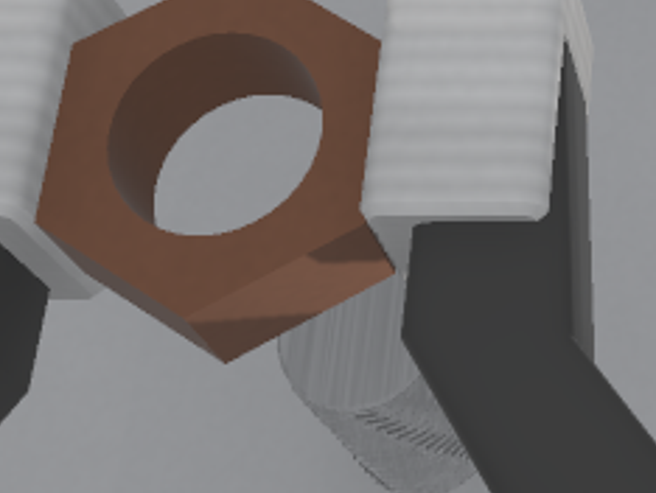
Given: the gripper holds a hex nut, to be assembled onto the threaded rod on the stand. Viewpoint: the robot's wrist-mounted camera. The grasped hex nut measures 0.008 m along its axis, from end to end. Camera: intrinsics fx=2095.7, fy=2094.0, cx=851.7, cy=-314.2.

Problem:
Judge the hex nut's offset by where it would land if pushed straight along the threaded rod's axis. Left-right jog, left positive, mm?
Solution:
-2.0 mm
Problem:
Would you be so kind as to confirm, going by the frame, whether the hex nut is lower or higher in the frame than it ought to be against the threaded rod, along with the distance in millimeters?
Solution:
Higher, 2.3 mm
